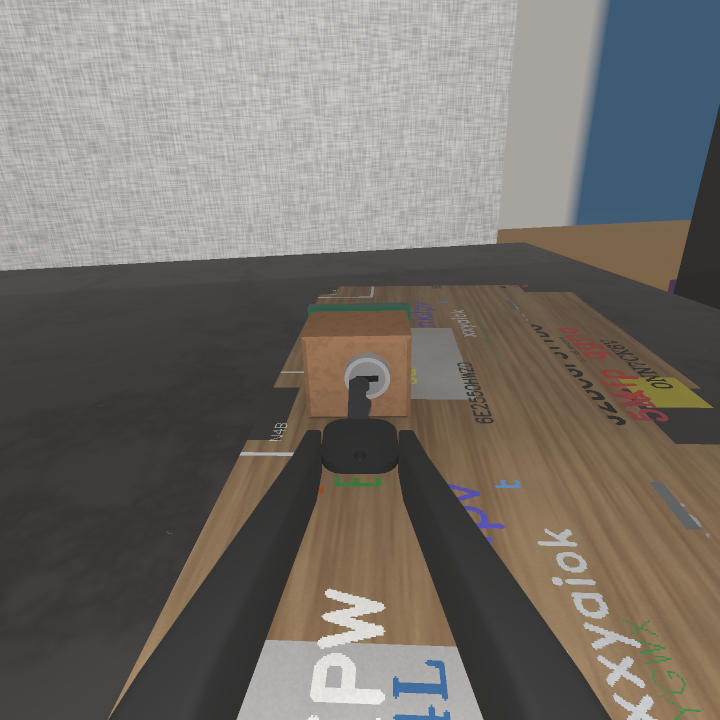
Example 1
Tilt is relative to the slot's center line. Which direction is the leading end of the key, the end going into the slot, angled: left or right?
left

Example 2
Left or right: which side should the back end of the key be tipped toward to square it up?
Left

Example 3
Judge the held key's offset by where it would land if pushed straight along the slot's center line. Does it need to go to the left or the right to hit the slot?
right

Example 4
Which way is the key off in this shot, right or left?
It's off to the left.

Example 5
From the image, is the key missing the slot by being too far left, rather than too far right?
Yes

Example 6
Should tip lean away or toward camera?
away
